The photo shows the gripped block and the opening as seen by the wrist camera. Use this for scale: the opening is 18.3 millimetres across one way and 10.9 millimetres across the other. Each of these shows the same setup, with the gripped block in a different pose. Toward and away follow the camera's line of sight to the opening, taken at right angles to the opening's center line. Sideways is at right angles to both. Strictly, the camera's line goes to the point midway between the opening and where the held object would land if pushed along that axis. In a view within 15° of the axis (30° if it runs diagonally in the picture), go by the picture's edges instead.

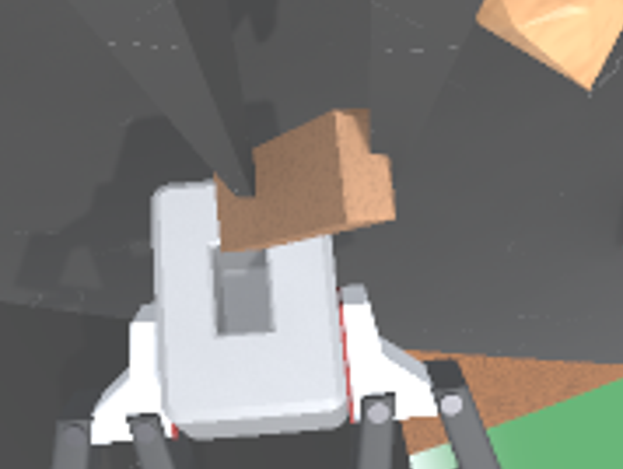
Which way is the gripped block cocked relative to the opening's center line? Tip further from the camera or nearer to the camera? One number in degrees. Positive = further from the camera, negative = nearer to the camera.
21
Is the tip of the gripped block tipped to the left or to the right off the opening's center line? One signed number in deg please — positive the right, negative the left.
-20
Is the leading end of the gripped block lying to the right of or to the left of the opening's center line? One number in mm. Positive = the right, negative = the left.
3.9
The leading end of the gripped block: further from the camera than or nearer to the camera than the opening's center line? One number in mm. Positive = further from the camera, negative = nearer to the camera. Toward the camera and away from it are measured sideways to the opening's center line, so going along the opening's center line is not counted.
3.6
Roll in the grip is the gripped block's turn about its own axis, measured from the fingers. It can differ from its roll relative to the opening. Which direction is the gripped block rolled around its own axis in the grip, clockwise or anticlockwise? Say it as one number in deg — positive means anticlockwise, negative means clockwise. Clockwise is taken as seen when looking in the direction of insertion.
9
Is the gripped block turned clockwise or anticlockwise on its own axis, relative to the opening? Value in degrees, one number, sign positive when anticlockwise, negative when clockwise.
4
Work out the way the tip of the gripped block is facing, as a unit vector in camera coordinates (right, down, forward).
[-0.44, 0.22, 0.87]

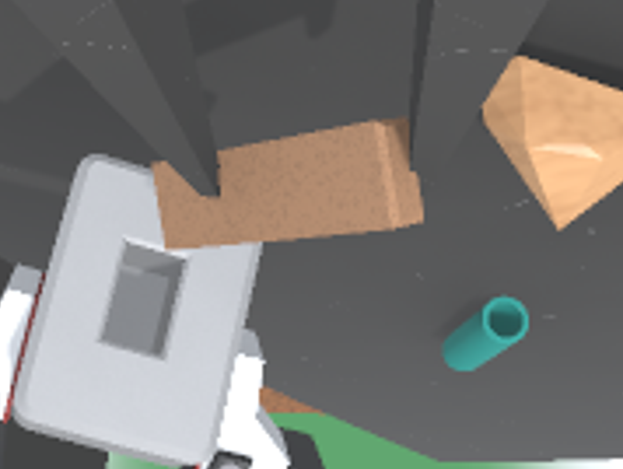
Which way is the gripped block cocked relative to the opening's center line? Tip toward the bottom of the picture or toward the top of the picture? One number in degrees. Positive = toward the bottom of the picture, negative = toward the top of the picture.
-6
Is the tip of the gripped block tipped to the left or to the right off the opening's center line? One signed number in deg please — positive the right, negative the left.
-29
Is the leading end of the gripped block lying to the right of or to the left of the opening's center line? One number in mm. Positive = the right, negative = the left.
1.9
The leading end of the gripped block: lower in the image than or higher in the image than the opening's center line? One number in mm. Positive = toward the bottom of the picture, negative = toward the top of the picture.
-13.5
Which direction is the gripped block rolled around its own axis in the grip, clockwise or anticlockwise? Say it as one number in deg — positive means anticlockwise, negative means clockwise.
16
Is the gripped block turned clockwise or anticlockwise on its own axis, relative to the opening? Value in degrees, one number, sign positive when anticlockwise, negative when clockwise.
29
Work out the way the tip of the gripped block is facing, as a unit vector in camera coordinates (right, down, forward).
[-0.74, 0.17, 0.65]

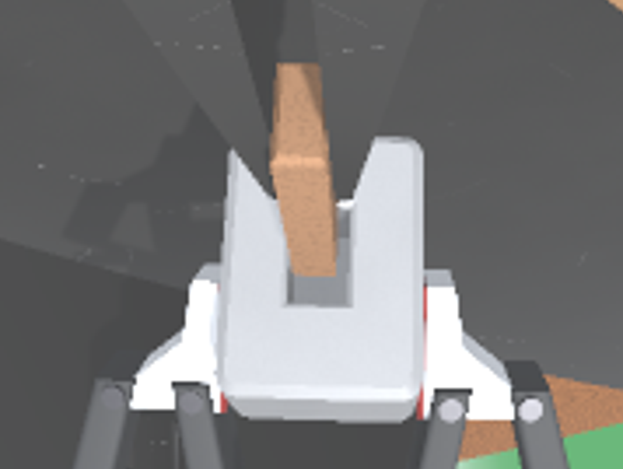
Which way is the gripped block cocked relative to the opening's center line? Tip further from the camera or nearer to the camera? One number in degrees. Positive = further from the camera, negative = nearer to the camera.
0
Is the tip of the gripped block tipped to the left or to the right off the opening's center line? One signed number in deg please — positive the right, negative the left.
0
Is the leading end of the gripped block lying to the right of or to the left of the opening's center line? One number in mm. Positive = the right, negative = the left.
0.0
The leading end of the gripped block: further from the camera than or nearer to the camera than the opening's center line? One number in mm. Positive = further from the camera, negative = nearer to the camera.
0.0
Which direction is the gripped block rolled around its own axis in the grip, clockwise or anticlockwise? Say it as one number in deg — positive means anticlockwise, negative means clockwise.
0
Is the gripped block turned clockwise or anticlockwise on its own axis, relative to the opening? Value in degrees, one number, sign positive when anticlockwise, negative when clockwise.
0
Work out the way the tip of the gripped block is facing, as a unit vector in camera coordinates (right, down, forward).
[0.01, 0.45, 0.89]
